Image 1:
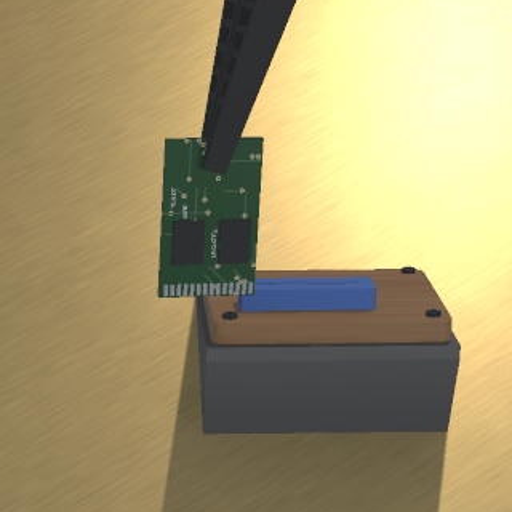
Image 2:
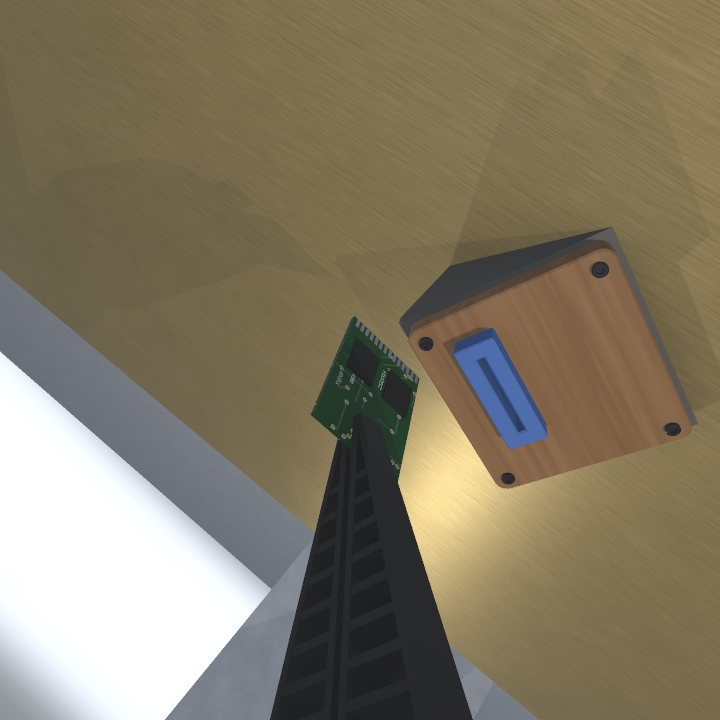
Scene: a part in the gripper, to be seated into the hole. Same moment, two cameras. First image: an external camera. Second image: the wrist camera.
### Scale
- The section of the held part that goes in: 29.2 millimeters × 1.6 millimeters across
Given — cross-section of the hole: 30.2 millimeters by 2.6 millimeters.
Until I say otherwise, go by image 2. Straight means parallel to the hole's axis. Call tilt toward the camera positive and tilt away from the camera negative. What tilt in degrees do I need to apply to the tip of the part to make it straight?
-3°
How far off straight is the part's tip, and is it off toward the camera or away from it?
3°, toward the camera
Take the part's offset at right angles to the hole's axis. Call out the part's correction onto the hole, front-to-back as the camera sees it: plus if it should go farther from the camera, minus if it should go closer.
+12.5 mm
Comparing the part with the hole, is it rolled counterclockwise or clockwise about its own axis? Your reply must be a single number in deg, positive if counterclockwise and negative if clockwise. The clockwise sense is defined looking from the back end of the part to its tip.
13
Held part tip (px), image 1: (205, 295)
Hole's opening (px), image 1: (306, 282)
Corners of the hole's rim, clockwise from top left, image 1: (257, 282), (355, 280), (356, 282), (257, 284)
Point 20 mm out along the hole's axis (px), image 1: (308, 217)
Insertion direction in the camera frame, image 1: [0.02, 0.94, 0.33]
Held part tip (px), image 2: (386, 348)
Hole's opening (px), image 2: (501, 397)
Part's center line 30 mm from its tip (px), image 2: (367, 408)
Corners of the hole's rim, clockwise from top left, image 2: (476, 361), (484, 358), (525, 431), (518, 433)
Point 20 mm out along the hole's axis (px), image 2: (501, 436)
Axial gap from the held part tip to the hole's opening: 2.1 mm
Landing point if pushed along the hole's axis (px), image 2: (387, 345)
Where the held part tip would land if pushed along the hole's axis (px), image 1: (205, 302)
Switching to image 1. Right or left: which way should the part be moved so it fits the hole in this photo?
right
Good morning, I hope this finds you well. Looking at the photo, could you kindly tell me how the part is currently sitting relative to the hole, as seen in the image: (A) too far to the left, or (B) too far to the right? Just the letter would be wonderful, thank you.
A
